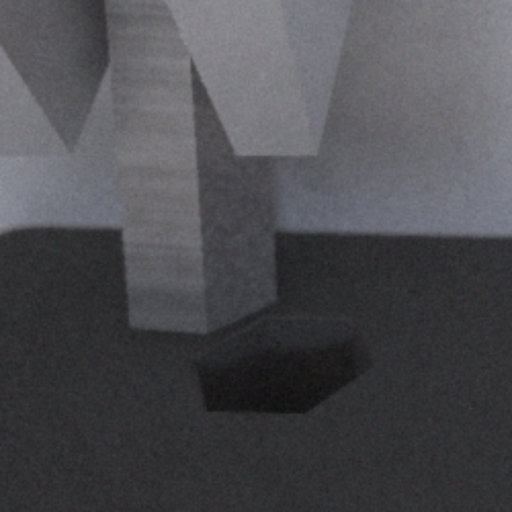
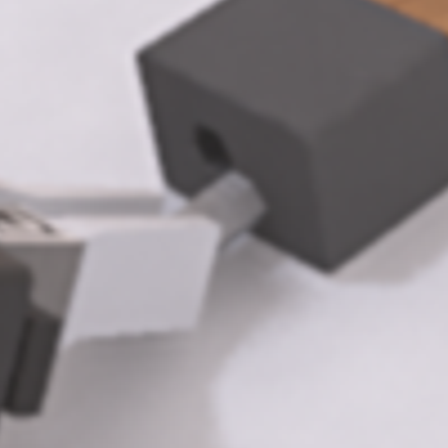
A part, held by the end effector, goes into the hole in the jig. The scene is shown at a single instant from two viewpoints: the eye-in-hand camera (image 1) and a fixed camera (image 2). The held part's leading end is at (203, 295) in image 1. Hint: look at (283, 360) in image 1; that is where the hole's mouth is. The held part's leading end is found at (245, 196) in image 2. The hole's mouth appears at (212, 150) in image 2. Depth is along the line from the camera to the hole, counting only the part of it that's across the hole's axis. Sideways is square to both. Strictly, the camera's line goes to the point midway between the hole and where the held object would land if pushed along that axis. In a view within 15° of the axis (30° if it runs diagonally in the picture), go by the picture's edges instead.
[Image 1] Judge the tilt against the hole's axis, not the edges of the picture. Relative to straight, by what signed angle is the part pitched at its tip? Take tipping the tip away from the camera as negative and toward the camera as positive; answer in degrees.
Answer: +2°
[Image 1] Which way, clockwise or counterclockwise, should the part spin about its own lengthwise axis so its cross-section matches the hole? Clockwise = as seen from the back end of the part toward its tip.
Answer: counterclockwise
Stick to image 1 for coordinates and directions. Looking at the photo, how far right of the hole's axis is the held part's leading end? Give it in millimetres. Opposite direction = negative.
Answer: -4
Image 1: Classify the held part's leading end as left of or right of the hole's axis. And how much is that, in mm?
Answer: 4 mm left
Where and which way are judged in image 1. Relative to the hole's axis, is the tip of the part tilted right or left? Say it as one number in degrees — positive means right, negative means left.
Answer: -1
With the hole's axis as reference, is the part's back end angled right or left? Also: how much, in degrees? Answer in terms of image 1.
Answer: 1° right
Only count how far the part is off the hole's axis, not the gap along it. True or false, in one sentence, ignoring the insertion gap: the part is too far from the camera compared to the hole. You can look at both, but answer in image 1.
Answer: True, it is too far from the camera.
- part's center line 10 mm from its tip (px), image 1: (194, 153)
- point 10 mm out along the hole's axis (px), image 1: (273, 209)
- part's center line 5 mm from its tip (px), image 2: (224, 212)
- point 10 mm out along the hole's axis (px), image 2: (168, 179)
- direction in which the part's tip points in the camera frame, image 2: [0.67, -0.47, 0.58]
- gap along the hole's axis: 0 mm
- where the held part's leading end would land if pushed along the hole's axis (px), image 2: (247, 195)
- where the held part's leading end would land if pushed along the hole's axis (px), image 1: (203, 300)
